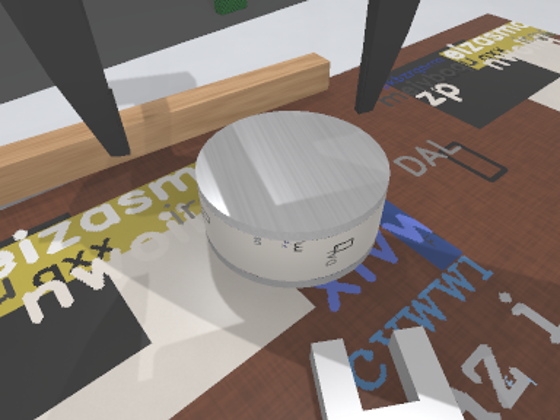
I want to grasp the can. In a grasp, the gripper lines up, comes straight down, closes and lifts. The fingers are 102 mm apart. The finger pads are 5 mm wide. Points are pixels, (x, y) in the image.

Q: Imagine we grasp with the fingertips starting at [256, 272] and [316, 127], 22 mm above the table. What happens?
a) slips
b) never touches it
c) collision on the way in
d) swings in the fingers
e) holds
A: e
